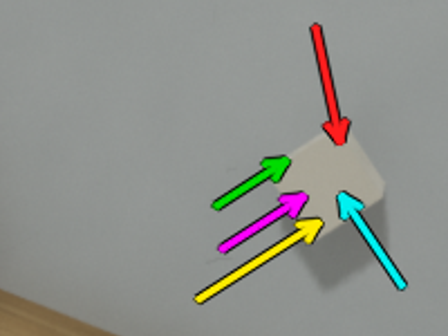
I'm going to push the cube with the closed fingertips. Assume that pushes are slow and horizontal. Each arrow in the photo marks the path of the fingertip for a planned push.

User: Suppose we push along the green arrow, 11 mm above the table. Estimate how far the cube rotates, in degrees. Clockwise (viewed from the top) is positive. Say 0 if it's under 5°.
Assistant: 32
